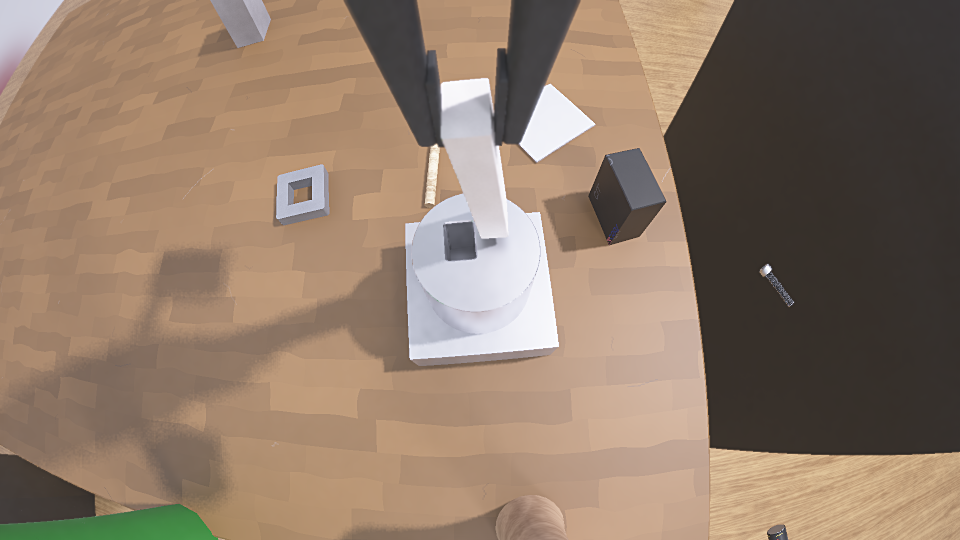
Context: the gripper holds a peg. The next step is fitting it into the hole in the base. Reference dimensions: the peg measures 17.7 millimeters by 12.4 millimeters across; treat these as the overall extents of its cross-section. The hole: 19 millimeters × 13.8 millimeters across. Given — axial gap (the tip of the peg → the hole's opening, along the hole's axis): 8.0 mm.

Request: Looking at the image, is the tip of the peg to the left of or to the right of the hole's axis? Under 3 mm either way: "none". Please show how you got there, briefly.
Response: Tip at [493, 219], hole at [460, 240]
Gap along the axis ≈ 8.0 mm
Pushed straight in, it lands at [493, 226]
Its miss has a component of 34.4 px to the right
Scale that way ≈ 2.14 px/mm
Offset = 34.4 / 2.14 = 16.1 mm
Answer: right
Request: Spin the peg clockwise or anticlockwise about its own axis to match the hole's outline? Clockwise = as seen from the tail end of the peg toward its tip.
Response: anticlockwise
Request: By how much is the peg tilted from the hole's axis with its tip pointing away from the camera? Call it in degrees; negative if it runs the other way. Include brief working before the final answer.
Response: If it were straight, the peg would be seen about 26° from end-on
It's seen about 19° from end-on
Its tail end leans 26 - 19 = 7° nearer to the camera, so its tip points further from the camera
Answer: +7
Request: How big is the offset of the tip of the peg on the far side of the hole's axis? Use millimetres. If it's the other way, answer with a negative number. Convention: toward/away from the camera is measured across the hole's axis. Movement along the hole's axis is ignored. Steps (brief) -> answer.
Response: Tip at [493, 219], hole at [460, 240]
Gap along the axis ≈ 8.0 mm
Pushed straight in, it lands at [493, 226]
Its miss has a component of 11.6 px further from the camera
Scale that way ≈ 1.95 px/mm
Offset = 11.6 / 1.95 = 5.9 mm
Answer: +5.9
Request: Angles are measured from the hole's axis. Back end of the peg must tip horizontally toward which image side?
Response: Right
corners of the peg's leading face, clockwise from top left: [479, 201], [506, 200], [508, 237], [480, 238]
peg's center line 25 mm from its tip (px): [489, 199]
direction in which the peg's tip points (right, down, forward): [0.11, 0.20, 0.97]
